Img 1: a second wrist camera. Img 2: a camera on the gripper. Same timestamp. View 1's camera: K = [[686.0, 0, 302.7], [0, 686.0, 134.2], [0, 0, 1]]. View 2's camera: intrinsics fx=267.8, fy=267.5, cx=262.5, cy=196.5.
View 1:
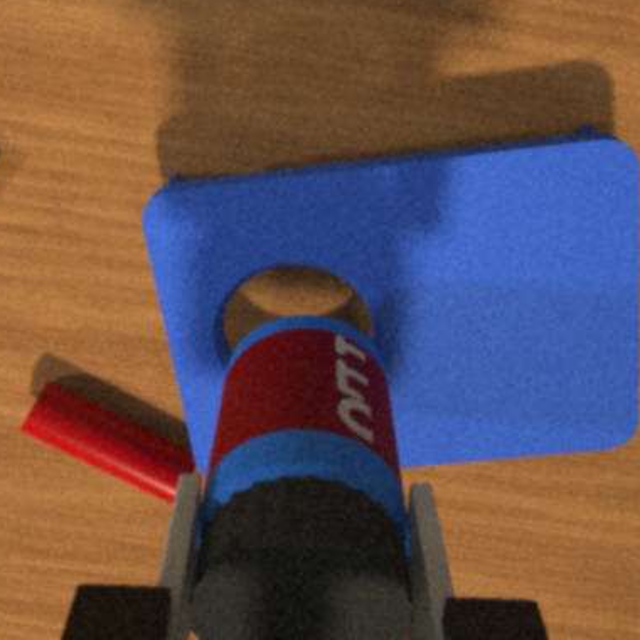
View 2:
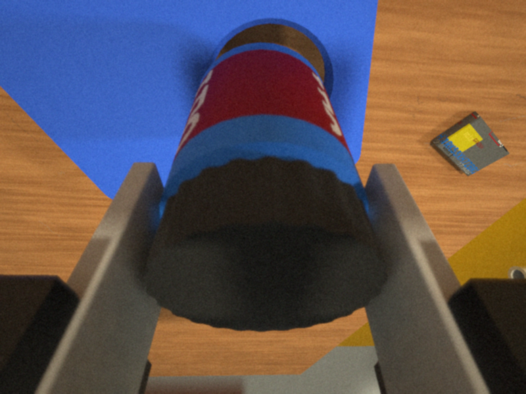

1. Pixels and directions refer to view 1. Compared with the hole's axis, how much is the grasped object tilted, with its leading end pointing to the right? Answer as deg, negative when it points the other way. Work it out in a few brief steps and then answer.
Leading end at [306, 378]
50 mm back along its center line: [302, 559]
If it were straight, that would be at [300, 549]
The difference has a component of 2.3 px to the right
At about 5.41 px/mm, that's 2.3 / 5.41 = 0.4 mm
Its tail end leans asin(0.4 / 50) = 0° that way
Answer: 0

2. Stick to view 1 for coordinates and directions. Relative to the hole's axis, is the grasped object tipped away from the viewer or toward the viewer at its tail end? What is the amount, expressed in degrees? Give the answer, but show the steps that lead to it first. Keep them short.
Leading end at [306, 378]
50 mm back along its center line: [302, 559]
If it were straight, that would be at [300, 549]
The difference has a component of 10.0 px away from the viewer
At about 4.2 px/mm, that's 10.0 / 4.2 = 2.4 mm
Its tail end leans asin(2.4 / 50) = 3° that way, so its leading end points toward the viewer
Answer: 3° away

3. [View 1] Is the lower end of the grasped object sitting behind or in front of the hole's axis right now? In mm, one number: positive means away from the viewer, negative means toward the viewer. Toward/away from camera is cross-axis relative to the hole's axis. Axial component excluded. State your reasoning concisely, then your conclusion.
View 1: leading end at [306, 378], hole at [296, 337]
View 2: leading end at [261, 109], hole at [269, 91]
Let g be the gap along the axis, d the offset away from view 1's camera, and s the offset to the right in view 1
s ≈ 3.1 mm
In view 1 it looks 9.7 mm out along the axis: 0.55 g + 0.83 d - 0.01 s = 9.7
In view 2 it looks 5.3 mm out along the axis: 0.46 g - 0.88 d - 0.08 s = 5.3
Solving: g = 15.2 mm, d = 1.6 mm
Answer: 1.6
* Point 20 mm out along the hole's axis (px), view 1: [294, 384]
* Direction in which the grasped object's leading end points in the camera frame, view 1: [0.02, -0.34, 0.94]
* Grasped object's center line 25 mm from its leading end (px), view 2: [262, 158]
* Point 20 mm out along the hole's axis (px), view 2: [271, 122]
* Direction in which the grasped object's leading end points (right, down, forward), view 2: [-0.02, -0.72, 0.69]
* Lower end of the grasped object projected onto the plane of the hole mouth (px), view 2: [260, 87]
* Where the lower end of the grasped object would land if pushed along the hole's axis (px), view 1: [307, 343]
